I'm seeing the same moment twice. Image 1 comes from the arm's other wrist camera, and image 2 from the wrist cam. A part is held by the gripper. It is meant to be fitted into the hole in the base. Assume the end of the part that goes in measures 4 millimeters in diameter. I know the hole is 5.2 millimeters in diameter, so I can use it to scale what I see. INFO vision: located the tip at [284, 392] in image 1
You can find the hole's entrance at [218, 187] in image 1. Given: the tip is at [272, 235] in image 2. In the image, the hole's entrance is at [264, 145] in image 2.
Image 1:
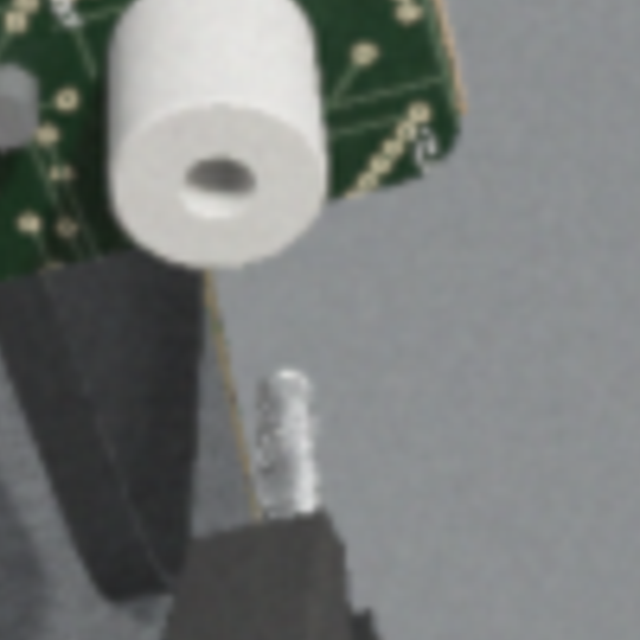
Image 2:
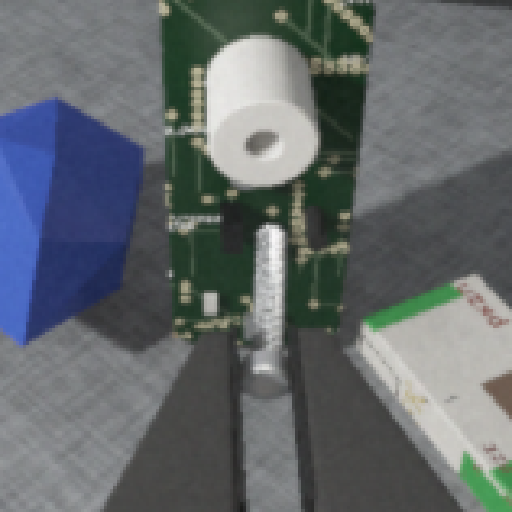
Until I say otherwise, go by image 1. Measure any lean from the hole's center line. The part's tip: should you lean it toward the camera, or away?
toward

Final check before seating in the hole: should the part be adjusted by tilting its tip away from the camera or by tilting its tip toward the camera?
It should be adjusted by tilting its tip 5.6° toward the camera.

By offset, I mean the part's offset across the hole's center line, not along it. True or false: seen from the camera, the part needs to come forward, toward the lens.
False

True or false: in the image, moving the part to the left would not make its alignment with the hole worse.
True

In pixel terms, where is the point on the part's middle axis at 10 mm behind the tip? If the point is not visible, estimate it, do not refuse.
[289, 489]

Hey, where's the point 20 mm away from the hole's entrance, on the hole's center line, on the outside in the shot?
[227, 368]

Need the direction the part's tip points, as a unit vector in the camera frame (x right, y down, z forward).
[0.01, -0.60, 0.80]

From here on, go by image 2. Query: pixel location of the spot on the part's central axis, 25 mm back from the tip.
[265, 382]

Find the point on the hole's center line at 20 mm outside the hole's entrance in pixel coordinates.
[272, 236]

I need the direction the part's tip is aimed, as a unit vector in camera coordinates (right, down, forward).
[0.09, -0.67, 0.74]

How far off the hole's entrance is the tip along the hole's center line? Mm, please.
24.1 mm

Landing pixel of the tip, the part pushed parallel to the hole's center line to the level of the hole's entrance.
[262, 124]

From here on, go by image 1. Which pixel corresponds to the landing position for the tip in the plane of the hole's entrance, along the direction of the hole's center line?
[267, 171]

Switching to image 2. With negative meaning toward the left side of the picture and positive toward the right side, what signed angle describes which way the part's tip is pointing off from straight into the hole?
+5.6°

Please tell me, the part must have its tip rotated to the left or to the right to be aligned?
To the left.
